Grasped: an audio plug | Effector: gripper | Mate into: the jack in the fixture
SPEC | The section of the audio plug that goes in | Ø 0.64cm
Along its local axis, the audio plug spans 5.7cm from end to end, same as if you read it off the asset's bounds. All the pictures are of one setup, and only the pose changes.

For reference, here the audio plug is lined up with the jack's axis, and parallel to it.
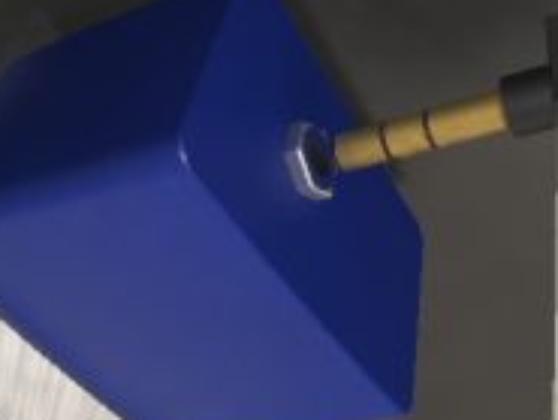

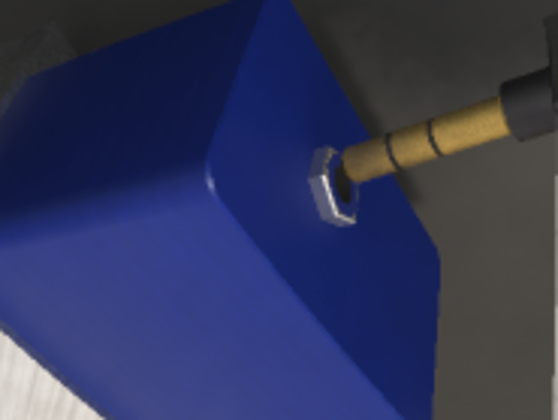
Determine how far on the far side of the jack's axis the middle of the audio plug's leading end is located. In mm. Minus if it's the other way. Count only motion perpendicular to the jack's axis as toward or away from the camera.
3.1
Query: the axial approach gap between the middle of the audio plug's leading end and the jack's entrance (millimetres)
0.3

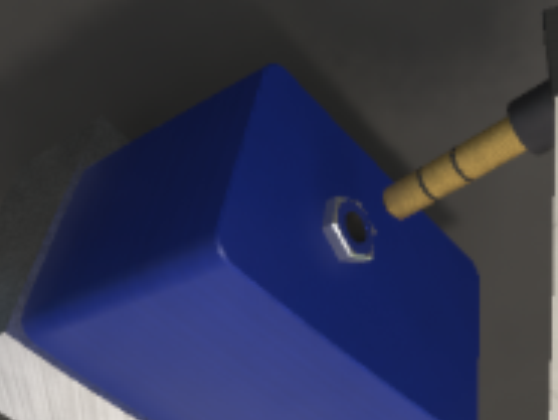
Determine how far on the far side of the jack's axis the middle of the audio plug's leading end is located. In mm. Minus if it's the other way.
-4.2
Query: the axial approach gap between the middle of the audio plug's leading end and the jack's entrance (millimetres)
11.4

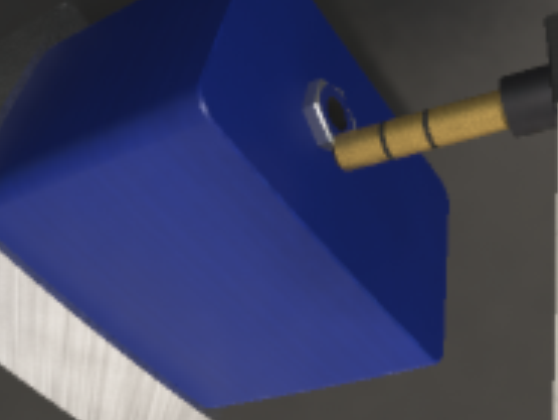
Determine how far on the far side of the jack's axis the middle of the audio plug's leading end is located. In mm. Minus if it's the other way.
-9.2
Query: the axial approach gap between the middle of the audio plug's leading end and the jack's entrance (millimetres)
2.1

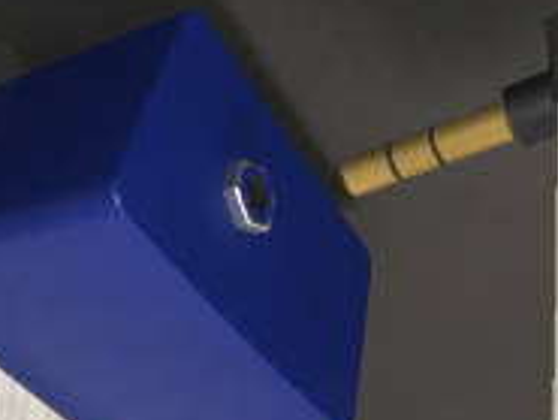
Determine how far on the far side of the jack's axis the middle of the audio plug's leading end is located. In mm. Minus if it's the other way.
-2.5
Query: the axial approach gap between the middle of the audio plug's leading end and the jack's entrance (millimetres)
18.7

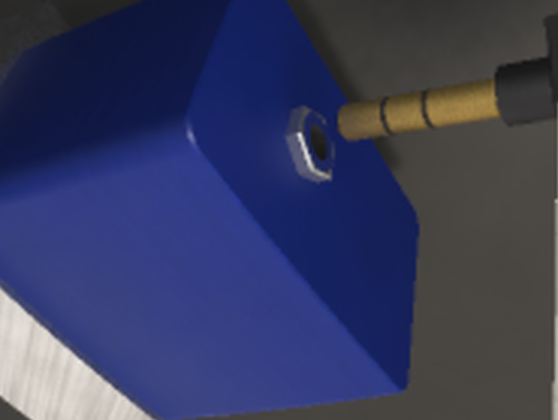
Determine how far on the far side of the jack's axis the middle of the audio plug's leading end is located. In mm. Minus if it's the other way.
-0.3
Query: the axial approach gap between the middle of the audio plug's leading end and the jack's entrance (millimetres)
5.5

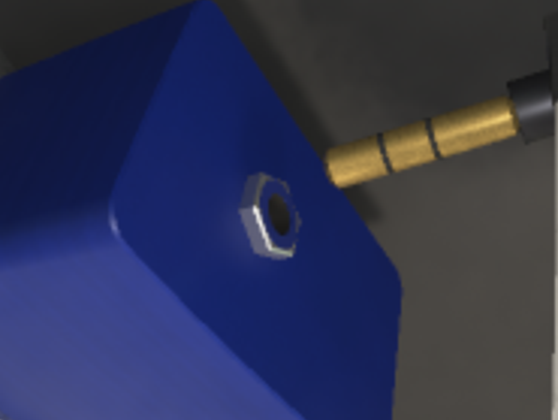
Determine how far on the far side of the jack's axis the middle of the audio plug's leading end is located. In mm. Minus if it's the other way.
4.9
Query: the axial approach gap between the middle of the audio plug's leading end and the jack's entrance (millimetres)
7.5

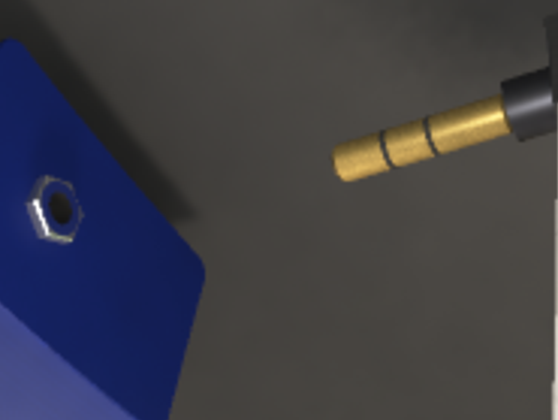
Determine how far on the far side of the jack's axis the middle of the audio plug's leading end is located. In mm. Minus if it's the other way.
1.9
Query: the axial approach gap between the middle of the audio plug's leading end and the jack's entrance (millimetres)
59.6
